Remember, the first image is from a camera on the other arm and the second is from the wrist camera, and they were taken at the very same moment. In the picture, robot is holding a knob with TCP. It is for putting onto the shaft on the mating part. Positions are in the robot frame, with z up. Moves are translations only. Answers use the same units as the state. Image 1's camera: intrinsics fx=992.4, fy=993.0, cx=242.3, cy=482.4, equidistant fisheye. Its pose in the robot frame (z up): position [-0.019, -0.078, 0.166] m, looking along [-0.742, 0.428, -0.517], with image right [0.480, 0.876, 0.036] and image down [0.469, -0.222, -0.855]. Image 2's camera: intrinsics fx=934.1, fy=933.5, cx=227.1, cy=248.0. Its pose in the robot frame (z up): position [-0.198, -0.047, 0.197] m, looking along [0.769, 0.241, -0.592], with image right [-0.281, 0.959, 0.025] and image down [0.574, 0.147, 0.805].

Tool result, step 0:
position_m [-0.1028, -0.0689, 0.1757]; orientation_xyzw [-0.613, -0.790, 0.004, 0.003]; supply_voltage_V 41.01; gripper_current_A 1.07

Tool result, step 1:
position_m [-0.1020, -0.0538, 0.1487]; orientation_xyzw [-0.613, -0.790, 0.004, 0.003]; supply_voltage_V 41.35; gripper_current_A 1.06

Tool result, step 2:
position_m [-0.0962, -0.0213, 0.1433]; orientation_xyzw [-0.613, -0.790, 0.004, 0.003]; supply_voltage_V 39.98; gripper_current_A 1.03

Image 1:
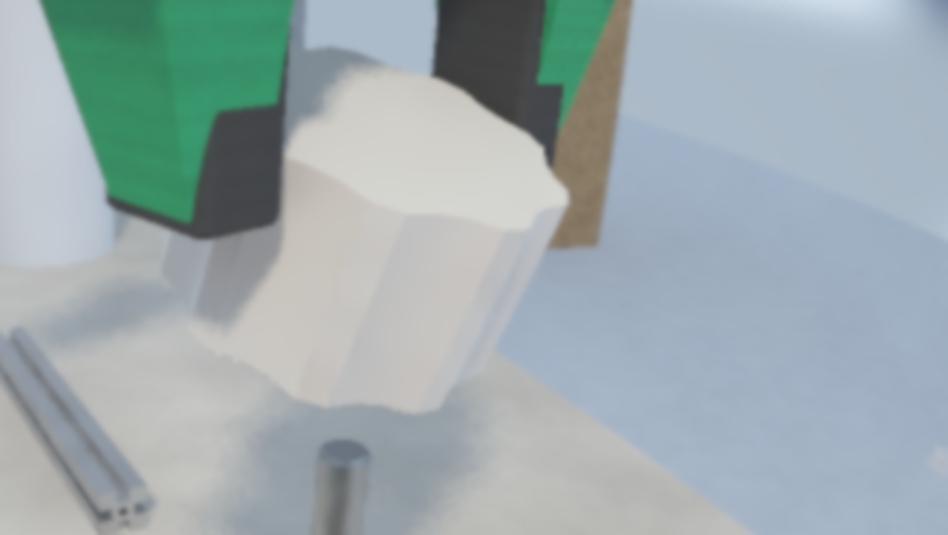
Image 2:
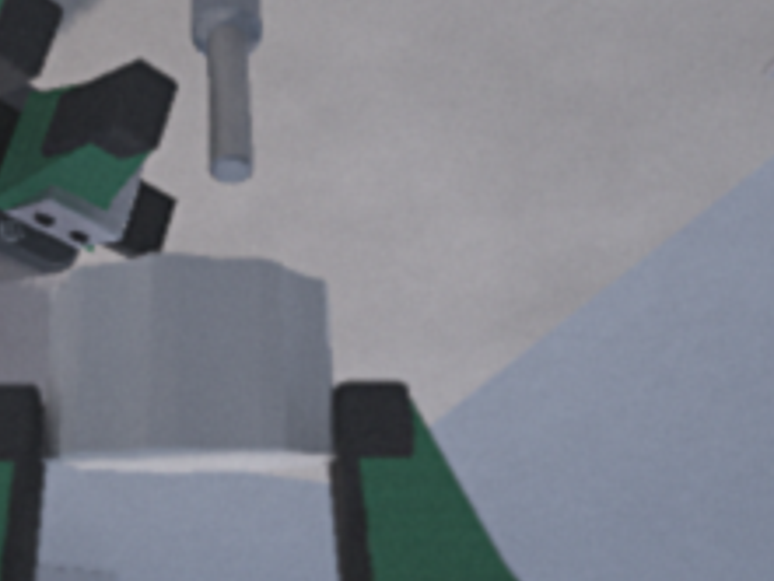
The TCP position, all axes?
[-0.0962, -0.0213, 0.1433]
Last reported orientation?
[-0.613, -0.790, 0.004, 0.003]
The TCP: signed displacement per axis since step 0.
[0.0066, 0.0476, -0.0324]
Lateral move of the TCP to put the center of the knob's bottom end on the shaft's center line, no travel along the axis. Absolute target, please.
[-0.0979, -0.0158, 0.1433]
